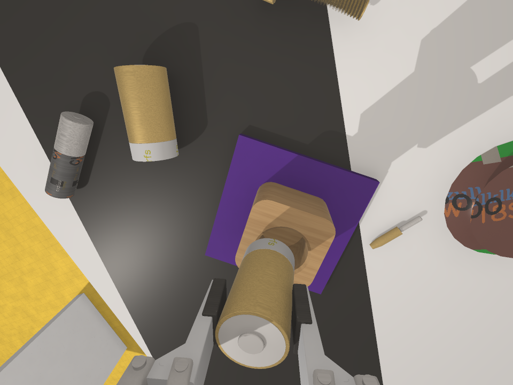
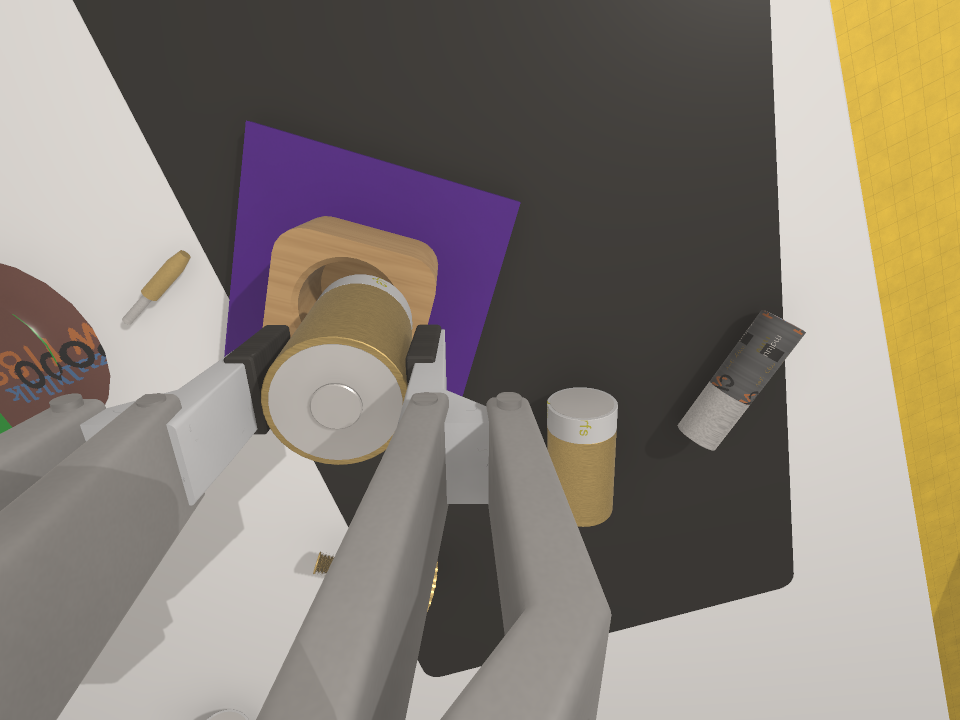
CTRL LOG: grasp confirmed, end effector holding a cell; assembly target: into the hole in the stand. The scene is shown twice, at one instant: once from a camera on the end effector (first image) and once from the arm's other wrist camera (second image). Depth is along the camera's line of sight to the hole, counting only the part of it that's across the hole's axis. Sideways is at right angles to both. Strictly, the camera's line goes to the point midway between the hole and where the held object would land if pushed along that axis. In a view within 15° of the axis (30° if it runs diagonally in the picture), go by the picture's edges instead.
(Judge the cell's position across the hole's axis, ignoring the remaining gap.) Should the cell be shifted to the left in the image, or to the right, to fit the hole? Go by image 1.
It should be shifted to the right.

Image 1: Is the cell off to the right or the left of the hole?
It's off to the left.

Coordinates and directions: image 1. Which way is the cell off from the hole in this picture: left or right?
left

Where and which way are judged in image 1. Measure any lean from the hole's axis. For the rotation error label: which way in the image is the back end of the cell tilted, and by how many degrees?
Left, 3°
